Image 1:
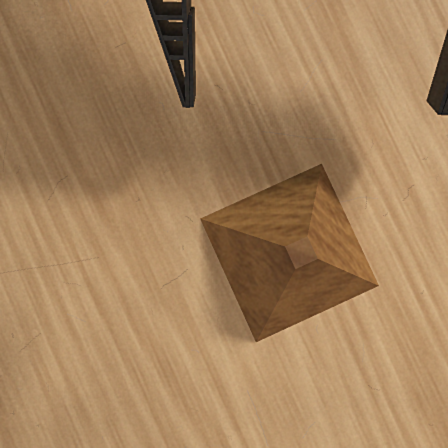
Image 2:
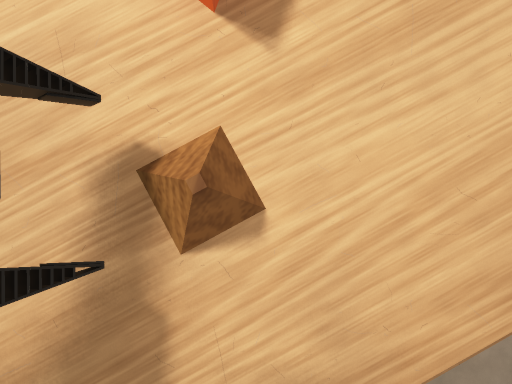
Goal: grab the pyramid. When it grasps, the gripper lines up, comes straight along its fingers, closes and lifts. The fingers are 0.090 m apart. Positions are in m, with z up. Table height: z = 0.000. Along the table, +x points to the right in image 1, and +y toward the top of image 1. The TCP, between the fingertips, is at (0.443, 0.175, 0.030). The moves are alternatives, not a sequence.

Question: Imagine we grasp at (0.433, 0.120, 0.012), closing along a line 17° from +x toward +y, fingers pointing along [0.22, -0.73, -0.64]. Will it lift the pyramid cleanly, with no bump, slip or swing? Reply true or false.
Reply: false

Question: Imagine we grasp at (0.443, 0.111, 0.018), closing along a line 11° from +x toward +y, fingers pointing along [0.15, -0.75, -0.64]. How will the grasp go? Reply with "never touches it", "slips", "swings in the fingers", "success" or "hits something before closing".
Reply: slips
